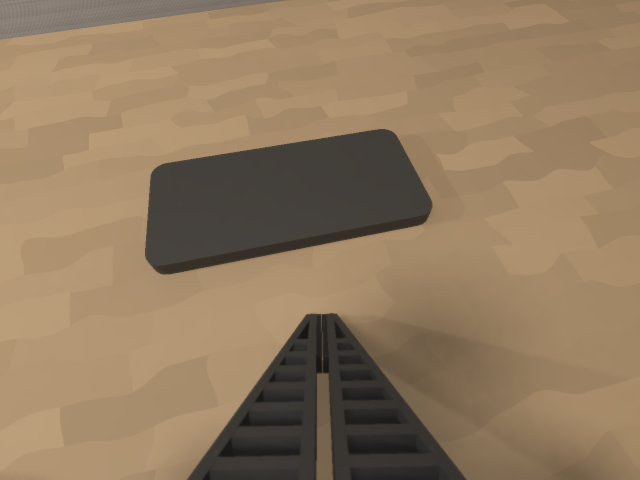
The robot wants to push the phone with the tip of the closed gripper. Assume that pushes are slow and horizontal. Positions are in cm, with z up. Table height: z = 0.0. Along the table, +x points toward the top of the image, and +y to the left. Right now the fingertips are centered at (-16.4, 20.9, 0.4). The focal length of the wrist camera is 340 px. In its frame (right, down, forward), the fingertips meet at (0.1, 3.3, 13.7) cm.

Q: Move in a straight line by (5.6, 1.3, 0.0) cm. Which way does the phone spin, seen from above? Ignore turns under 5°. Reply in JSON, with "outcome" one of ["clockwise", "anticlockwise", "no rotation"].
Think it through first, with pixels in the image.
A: The push goes from (321, 321) to (295, 211).
In the image, it goes mostly up.
The center of mass is at (287, 192).
The push's line passes through the center of mass.
Pushing up, through the center of mass, slides it with almost no turn.
Answer: {"outcome": "no rotation"}

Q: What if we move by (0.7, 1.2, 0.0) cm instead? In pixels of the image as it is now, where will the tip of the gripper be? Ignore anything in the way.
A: (293, 305)
